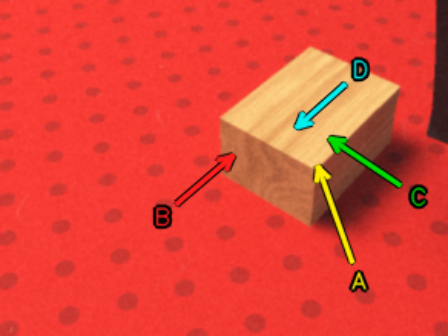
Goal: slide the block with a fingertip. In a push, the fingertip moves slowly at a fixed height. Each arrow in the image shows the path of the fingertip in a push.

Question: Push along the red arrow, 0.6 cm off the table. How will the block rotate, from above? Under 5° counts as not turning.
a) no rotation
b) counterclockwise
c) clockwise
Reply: c
